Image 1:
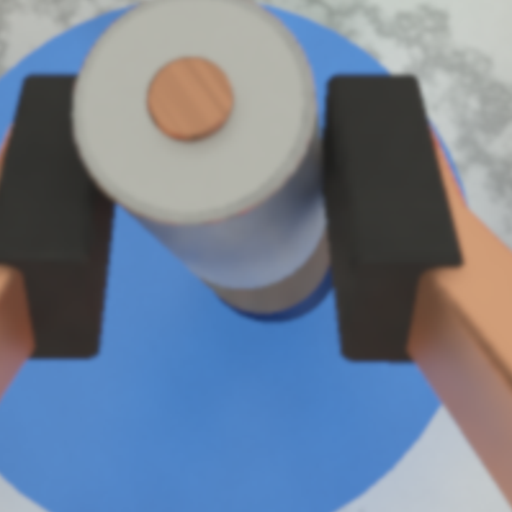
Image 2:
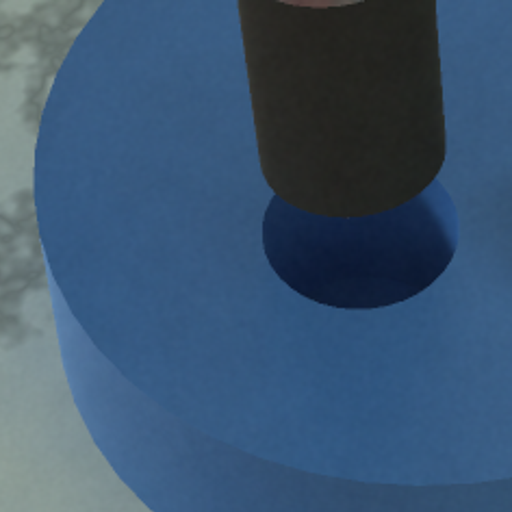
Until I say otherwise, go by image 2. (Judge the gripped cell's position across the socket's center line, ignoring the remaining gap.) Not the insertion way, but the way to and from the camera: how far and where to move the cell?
1.6 mm closer to the camera
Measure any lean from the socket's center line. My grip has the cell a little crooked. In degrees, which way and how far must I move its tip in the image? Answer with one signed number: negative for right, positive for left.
3°
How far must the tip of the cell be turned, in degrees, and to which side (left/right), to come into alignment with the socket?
3 degrees, left
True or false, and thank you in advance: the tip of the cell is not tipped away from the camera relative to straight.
True
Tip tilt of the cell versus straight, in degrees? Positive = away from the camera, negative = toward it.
-7°
